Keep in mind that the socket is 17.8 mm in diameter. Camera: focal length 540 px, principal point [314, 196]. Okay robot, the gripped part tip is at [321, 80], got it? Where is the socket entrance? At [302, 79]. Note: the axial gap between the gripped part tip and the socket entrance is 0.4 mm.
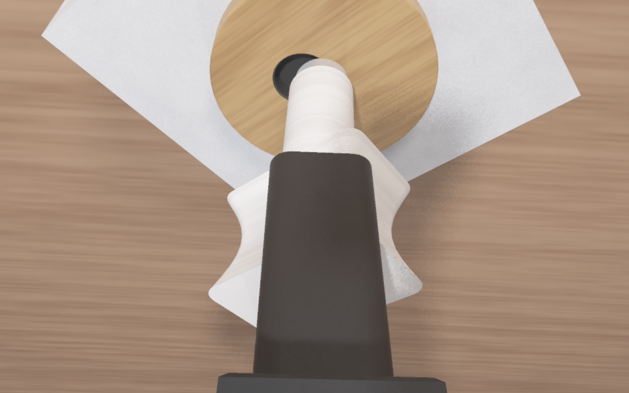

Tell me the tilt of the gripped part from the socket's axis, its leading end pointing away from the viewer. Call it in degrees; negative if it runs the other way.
0

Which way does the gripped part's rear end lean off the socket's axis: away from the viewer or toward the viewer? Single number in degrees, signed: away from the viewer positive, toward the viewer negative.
0

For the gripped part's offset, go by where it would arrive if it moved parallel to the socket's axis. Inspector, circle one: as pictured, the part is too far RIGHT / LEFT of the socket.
Right

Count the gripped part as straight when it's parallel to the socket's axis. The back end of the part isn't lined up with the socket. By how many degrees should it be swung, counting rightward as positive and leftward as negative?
+2°

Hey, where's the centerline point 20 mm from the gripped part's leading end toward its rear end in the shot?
[320, 119]

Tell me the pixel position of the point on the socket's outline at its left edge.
[274, 79]

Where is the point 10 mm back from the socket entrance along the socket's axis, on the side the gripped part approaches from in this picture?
[301, 98]

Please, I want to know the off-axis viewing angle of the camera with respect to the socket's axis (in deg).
34°

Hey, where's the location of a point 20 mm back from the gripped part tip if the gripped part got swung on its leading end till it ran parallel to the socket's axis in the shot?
[322, 119]

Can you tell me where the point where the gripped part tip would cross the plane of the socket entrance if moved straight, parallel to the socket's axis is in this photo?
[321, 79]
